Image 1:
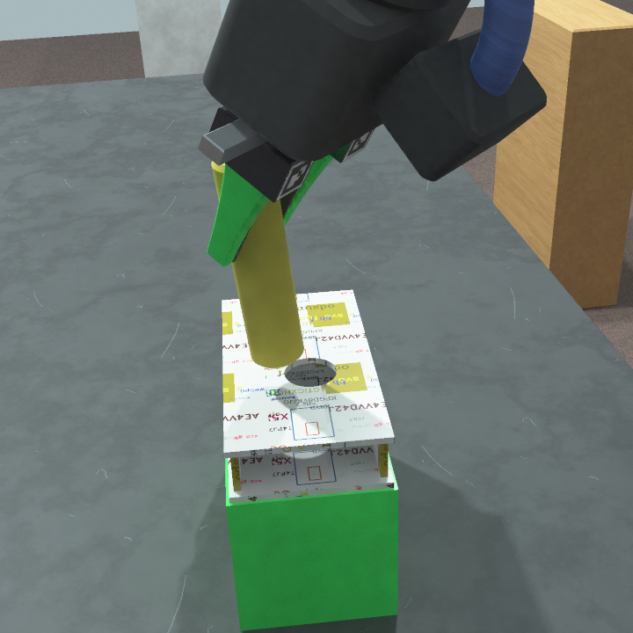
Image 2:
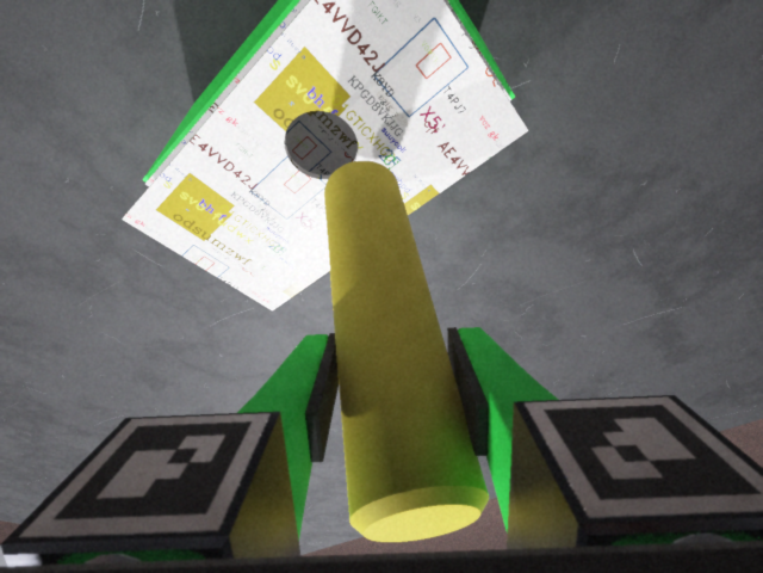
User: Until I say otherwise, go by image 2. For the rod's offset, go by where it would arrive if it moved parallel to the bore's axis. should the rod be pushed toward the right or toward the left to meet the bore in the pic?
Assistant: toward the left
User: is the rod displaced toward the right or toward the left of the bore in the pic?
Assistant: toward the right
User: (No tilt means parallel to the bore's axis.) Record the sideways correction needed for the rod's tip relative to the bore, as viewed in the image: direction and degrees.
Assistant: Right, 7°
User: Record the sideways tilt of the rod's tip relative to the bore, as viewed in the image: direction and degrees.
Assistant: Left, 7°
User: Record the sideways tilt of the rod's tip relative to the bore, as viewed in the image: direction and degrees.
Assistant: Left, 7°
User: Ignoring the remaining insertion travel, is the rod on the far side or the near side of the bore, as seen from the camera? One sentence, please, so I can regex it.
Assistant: It is on the far side.
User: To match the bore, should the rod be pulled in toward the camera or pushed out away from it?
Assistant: Pulled in
